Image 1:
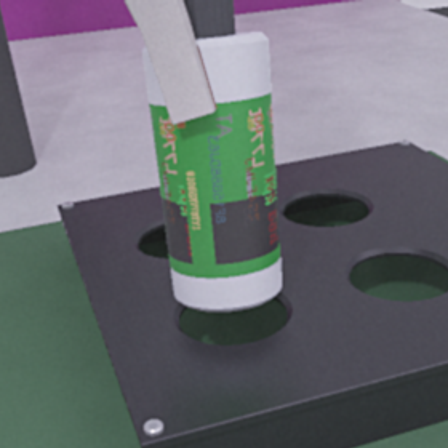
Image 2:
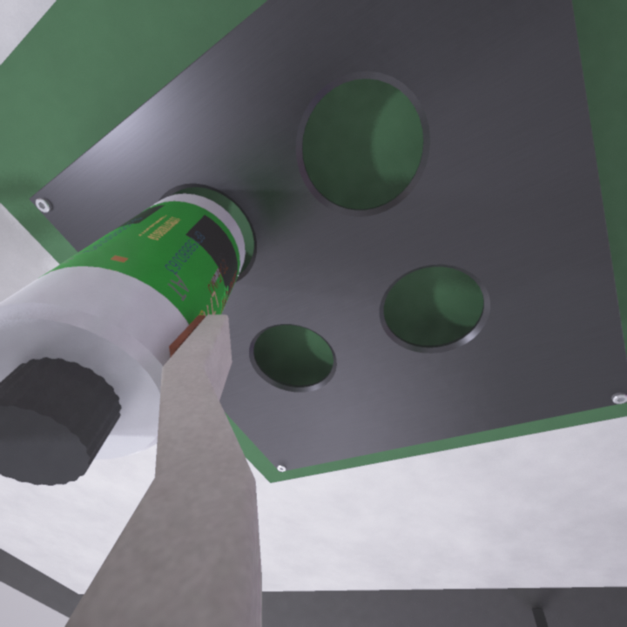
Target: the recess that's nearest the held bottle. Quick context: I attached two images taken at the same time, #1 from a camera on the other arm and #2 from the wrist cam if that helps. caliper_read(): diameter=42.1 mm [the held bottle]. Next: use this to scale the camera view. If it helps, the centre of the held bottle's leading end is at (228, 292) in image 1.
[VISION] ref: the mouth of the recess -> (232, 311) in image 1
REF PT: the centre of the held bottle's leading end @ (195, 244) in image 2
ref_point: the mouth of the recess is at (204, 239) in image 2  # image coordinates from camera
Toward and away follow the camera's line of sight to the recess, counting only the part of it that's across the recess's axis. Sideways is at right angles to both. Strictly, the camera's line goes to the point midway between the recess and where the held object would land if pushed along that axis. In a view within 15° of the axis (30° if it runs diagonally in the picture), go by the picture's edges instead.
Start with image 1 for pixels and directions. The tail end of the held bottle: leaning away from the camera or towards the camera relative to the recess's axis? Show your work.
Leading end at (228, 292)
50 mm back along its center line: (216, 161)
If it were straight, that would be at (218, 167)
The difference has a component of 7.8 px away from the camera
At about 1.01 px/mm, that's 7.8 / 1.01 = 7.7 mm
Its tail end leans asin(7.7 / 50) = 9° that way, so its leading end points towards the camera
Answer: away
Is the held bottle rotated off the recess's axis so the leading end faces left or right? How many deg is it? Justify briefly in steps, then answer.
Leading end at (228, 292)
50 mm back along its center line: (216, 161)
If it were straight, that would be at (218, 167)
The difference has a component of 2.3 px left
At about 2.83 px/mm, that's 2.3 / 2.83 = 0.8 mm
Its tail end leans asin(0.8 / 50) = 1° that way, so its leading end points right
Answer: right, 1°
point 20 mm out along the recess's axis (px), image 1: (229, 266)
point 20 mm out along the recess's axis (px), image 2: (184, 258)
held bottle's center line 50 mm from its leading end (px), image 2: (147, 302)
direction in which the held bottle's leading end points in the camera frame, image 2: [0.00, -0.51, 0.86]
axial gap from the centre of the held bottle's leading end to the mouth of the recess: 8.8 mm
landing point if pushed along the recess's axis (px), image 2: (203, 236)
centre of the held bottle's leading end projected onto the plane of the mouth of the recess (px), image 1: (229, 311)
